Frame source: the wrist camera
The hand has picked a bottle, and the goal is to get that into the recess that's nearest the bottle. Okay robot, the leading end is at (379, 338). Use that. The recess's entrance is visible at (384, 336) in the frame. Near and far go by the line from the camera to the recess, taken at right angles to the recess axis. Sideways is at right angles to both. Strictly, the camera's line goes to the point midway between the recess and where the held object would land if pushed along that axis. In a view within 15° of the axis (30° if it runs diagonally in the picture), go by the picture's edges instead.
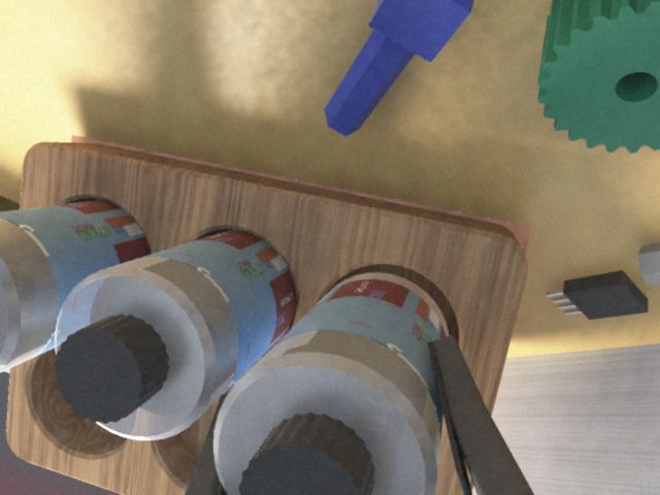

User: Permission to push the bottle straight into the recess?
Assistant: No. Move the bottle 1.2 mm right. Then push it straight in.
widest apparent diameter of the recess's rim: 147 px
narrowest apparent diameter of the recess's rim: 136 px
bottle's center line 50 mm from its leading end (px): (348, 402)
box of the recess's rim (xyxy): [314, 265, 458, 404]
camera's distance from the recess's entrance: 19.2 cm
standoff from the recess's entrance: 2.2 mm
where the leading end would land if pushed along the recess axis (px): (380, 336)
